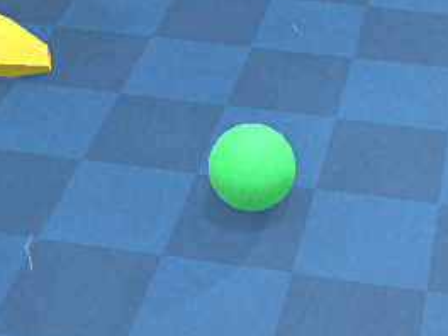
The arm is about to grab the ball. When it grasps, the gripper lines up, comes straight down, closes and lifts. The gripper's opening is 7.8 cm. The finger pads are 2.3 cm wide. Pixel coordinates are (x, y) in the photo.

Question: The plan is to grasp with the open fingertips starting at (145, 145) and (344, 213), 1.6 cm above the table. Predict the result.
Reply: It's held firmly, and lifts cleanly.
